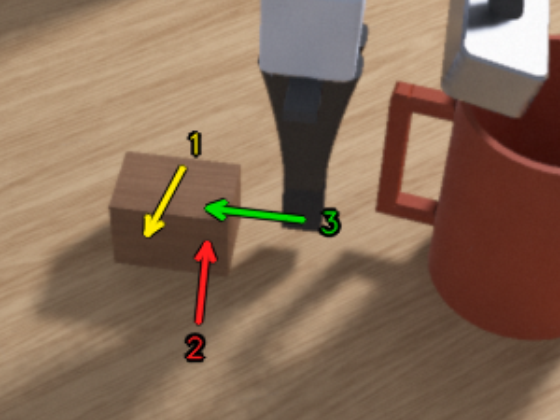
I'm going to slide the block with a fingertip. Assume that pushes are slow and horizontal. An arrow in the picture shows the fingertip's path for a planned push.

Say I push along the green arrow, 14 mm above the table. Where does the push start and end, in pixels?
From (302, 219) to (208, 208)

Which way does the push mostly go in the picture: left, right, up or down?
left

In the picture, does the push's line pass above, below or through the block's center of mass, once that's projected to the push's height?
Above it

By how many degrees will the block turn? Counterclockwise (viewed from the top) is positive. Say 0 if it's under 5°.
9
